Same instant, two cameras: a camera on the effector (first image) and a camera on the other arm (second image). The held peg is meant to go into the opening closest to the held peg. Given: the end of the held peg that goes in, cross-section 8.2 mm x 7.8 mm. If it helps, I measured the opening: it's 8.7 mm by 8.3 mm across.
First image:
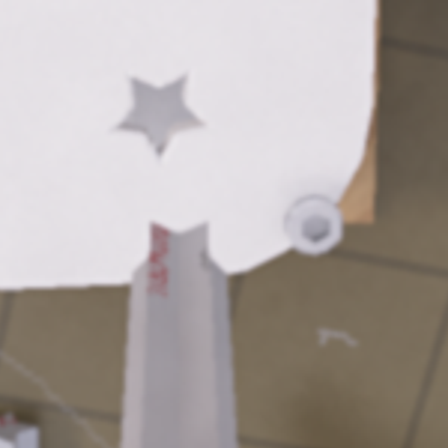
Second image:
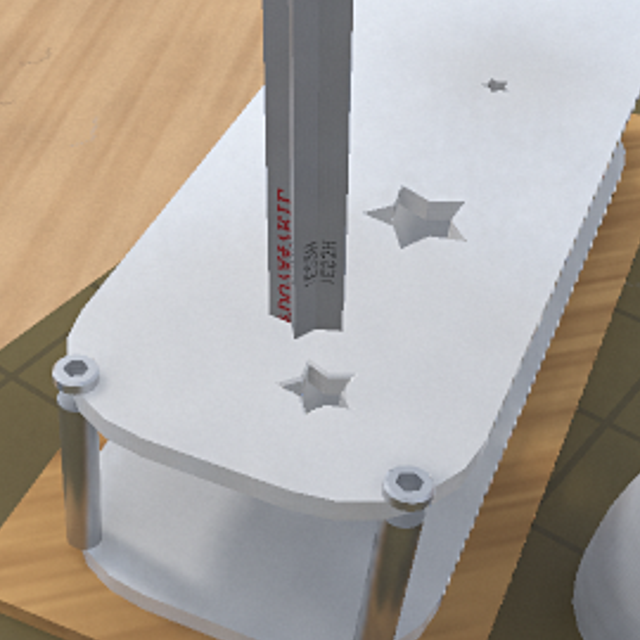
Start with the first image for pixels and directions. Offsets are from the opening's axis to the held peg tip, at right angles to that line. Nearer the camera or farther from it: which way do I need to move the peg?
Nearer the camera.
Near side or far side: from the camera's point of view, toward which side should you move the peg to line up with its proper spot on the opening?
Near side
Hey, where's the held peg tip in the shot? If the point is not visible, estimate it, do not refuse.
[179, 257]
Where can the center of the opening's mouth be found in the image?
[160, 114]
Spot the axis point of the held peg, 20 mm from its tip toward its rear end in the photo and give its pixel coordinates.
[179, 353]
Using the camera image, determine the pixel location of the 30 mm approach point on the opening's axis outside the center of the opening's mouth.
[194, 225]
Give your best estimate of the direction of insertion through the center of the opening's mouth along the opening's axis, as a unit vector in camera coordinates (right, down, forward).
[-0.10, -0.34, 0.93]
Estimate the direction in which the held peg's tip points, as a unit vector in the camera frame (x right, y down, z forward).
[0.00, -0.35, 0.94]
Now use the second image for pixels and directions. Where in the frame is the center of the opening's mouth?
[319, 387]
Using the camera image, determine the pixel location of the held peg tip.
[310, 315]
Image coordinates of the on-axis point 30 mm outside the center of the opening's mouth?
[350, 175]
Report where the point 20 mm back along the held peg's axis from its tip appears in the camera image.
[311, 149]
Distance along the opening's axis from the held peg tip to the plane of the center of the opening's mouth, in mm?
17.2 mm
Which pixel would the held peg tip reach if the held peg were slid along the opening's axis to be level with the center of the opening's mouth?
[295, 429]
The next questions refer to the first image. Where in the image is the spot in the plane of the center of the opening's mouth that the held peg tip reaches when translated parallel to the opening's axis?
[161, 192]
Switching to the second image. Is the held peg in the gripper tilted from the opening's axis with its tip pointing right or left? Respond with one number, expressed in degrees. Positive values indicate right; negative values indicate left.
+5
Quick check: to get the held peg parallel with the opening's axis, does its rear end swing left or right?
Right
